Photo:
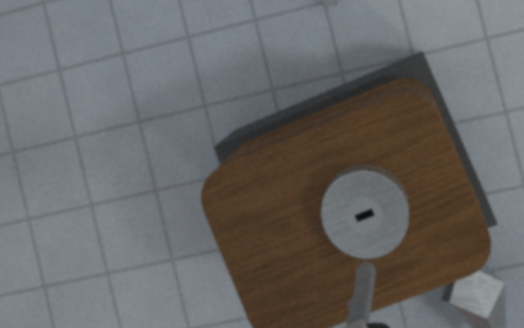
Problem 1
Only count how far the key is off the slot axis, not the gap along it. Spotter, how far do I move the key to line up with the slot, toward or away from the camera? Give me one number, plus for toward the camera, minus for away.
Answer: +8 mm

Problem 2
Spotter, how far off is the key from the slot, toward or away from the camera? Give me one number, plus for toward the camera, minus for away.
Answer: -8 mm

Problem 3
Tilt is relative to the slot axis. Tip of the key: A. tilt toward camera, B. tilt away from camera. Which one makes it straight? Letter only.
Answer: B

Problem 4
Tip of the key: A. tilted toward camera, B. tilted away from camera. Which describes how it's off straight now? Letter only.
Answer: A

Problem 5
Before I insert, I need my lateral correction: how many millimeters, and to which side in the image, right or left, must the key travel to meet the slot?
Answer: 3 mm, left

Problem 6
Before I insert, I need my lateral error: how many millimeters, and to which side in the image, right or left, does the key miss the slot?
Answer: 3 mm, right
